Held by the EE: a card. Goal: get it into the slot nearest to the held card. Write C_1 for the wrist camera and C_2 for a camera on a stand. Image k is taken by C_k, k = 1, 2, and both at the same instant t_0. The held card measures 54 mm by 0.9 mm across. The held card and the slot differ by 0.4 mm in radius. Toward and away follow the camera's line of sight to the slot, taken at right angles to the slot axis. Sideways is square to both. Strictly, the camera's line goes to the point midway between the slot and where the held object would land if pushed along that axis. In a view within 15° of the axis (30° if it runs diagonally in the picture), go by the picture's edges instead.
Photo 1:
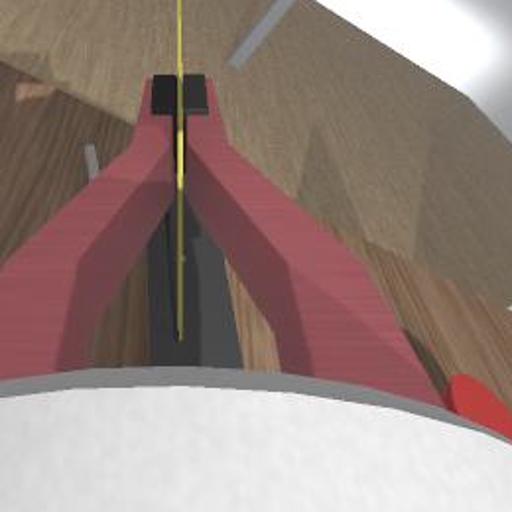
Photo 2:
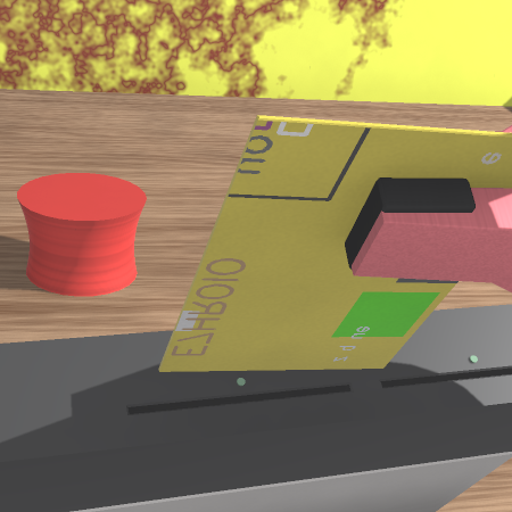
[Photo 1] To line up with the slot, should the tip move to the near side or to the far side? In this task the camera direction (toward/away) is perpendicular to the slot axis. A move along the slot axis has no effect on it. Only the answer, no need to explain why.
Far side
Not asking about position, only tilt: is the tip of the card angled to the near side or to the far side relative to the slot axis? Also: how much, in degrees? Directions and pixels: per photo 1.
Far side, 1 deg
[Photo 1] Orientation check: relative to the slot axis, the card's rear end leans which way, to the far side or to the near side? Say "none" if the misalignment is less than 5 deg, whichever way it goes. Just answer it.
none
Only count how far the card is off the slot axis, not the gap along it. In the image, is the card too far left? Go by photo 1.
No
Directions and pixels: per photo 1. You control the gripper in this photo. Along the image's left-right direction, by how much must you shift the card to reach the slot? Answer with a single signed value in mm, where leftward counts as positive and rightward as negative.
+3 mm
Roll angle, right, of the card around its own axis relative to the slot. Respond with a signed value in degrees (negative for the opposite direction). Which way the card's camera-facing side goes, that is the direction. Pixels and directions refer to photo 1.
-4
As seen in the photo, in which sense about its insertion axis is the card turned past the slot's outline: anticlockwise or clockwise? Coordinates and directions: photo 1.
clockwise
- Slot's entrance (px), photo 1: (171, 259)
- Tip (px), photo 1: (179, 257)
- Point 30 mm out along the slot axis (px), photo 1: (169, 204)
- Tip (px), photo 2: (274, 368)
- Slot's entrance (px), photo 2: (244, 398)
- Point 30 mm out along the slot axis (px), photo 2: (278, 341)
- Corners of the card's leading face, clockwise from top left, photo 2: (164, 368), (376, 365), (377, 369), (165, 372)
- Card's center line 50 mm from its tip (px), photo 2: (348, 253)
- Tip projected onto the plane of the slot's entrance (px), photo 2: (264, 385)
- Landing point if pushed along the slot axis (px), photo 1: (179, 273)
